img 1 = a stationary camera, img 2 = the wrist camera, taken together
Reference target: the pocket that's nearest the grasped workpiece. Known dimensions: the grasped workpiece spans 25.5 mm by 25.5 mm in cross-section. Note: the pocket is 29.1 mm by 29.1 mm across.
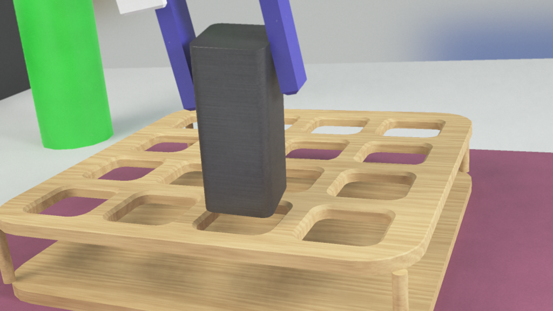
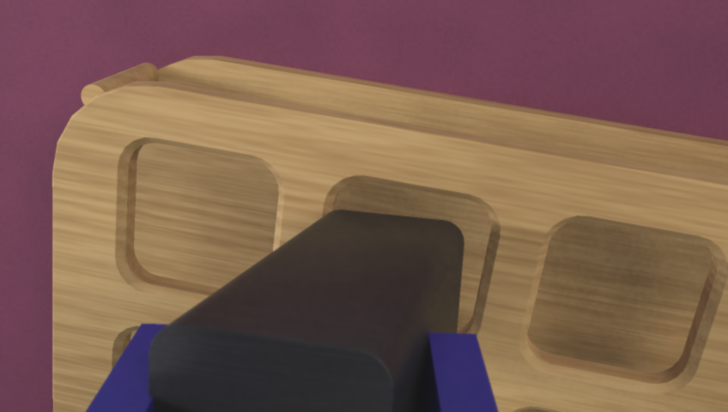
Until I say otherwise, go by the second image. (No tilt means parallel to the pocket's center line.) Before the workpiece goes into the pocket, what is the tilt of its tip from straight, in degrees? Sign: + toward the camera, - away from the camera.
-7°

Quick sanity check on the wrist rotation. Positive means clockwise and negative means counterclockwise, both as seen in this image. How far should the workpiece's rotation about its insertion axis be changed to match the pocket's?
6°

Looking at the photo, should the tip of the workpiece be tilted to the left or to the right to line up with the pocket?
To the left.

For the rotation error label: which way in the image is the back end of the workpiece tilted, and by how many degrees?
Left, 6°

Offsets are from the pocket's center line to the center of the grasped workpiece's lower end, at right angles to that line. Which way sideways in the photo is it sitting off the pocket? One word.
left

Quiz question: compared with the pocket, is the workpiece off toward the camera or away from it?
Away from it
